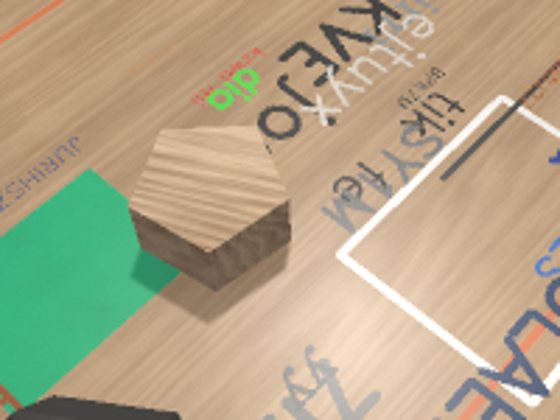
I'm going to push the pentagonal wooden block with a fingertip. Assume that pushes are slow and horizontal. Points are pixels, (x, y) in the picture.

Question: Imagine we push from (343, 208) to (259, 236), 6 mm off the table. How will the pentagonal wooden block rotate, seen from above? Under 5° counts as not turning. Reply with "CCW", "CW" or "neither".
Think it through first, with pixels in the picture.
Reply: In the picture, it goes mostly left.
The center of mass is at (212, 203). Projected to the push's height, it's at (214, 214).
The push's line passes below the center of mass.
Pushing left, below the center of mass, turns it clockwise.
Answer: CW
